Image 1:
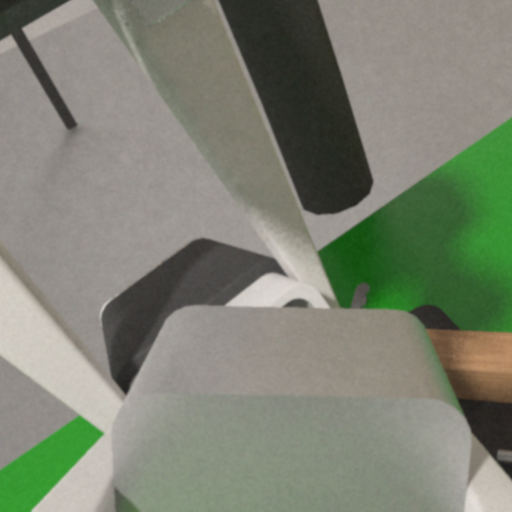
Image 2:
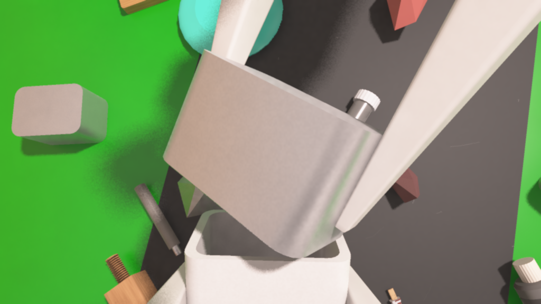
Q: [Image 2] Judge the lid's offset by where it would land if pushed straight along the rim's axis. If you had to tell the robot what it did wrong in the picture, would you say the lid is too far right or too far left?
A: I'd say it's too far left.
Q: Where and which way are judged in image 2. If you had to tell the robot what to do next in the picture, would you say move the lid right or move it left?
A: I'd say move it right.
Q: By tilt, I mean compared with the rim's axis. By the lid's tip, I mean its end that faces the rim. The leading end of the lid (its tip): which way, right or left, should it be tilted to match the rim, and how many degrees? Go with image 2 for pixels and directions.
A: Right, 23.0°
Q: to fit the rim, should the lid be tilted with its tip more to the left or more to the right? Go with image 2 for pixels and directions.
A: right
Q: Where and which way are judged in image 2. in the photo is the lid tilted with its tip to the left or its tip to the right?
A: left
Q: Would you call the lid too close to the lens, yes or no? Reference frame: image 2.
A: Yes
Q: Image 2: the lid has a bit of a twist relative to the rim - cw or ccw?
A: cw
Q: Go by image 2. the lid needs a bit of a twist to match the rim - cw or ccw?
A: ccw
